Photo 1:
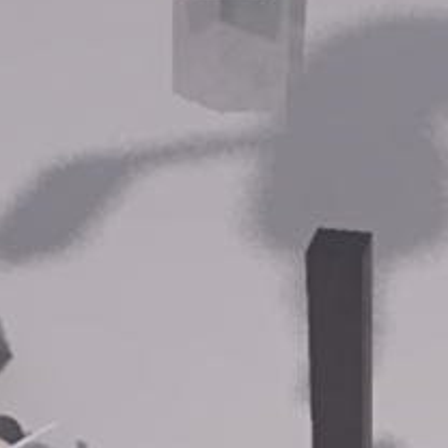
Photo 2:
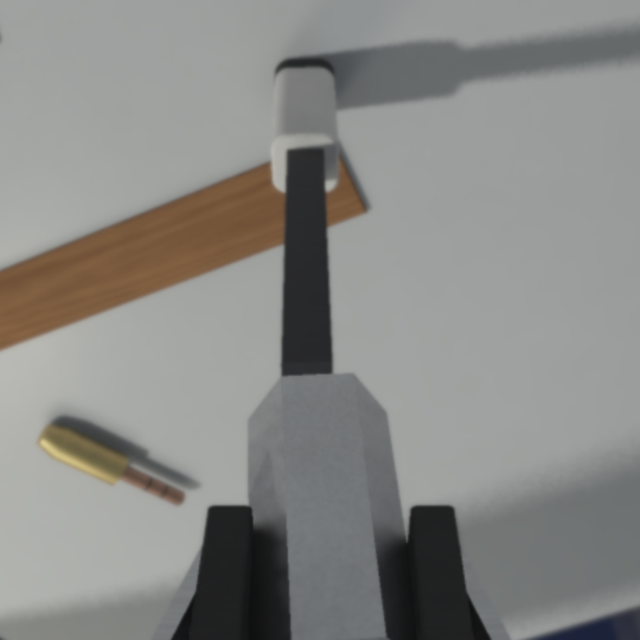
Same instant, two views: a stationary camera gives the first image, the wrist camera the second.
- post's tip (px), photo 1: (339, 242)
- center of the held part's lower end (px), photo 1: (238, 91)
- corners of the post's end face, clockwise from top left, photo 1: (317, 227), (373, 232), (361, 259), (304, 253)
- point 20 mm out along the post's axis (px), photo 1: (337, 129)
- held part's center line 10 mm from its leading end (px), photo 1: (239, 29)
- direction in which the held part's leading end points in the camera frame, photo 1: [-0.07, 0.86, 0.50]
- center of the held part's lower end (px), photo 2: (317, 414)
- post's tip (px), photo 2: (307, 381)
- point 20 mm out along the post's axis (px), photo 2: (308, 464)
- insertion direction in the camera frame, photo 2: [-0.03, -0.63, 0.77]
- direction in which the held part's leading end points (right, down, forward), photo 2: [-0.07, -0.69, 0.72]
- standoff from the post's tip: 25 mm
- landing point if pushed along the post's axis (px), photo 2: (315, 311)
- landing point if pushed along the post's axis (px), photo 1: (246, 229)
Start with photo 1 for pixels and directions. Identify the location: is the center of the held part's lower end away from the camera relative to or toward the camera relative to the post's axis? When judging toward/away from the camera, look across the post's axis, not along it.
away
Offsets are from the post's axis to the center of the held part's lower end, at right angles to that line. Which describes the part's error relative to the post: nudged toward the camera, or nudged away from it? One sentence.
It's nudged away from the camera.
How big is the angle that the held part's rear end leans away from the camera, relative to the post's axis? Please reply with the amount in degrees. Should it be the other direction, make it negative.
1.3
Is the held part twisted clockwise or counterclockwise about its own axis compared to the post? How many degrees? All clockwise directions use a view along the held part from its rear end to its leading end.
0.0°
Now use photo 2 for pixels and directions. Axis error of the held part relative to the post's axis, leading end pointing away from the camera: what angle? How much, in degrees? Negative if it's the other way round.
-4.4
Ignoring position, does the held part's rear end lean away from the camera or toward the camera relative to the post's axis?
away
